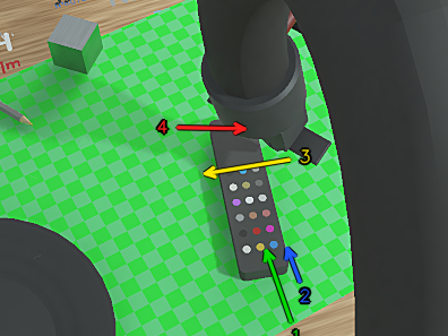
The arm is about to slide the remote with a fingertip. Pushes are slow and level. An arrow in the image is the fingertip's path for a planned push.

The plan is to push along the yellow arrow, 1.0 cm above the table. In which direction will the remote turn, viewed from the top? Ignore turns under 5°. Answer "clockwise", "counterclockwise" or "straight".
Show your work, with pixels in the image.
The push goes from (289, 159) to (205, 173).
In the image, it goes mostly left.
The center of mass is at (246, 193).
The push's line passes above the center of mass.
Pushing left, above the center of mass, turns it counterclockwise.
Answer: counterclockwise
